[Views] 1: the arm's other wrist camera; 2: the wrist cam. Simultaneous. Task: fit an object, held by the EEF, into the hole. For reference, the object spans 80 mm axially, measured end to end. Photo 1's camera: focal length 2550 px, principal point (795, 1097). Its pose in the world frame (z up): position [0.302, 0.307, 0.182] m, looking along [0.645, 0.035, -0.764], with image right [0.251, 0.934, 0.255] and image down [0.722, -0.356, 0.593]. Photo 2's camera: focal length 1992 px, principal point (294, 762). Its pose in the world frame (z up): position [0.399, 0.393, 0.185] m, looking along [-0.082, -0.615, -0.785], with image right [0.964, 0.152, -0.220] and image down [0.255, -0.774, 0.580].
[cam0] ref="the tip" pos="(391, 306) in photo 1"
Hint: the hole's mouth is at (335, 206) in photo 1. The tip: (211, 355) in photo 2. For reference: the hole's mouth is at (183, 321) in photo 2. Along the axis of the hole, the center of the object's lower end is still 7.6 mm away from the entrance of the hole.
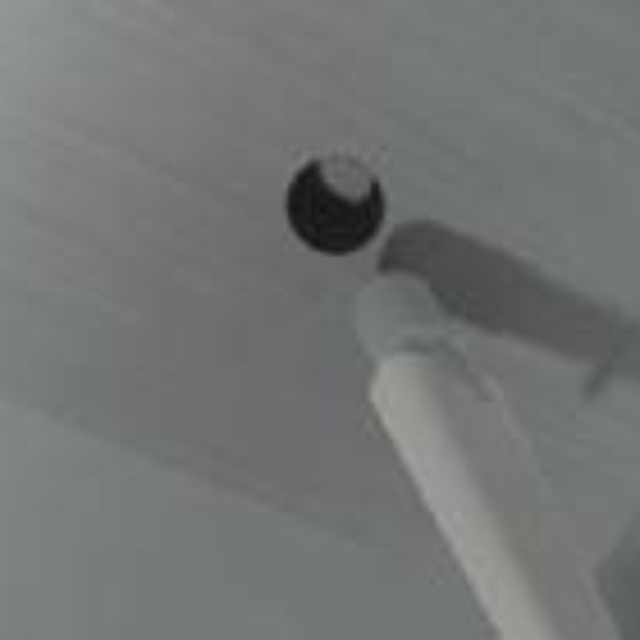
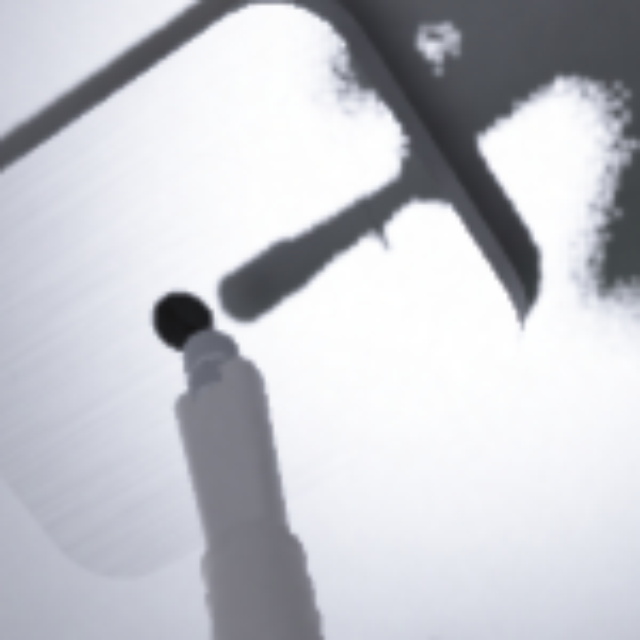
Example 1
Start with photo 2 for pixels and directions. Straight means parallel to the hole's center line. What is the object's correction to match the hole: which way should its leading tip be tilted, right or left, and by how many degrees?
Right, 19 degrees

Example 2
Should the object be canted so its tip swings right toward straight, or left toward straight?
Right

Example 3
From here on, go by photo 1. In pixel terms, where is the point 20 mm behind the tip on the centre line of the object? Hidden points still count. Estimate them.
(492, 503)

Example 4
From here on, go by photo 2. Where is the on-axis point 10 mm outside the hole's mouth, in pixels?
(155, 364)

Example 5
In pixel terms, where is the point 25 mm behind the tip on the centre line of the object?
(235, 474)

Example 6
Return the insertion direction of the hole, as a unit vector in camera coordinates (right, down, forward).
[0.22, -0.58, 0.78]

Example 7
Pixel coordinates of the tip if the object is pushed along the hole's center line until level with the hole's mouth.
(231, 323)

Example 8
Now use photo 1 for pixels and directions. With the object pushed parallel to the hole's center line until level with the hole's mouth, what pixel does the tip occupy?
(376, 266)
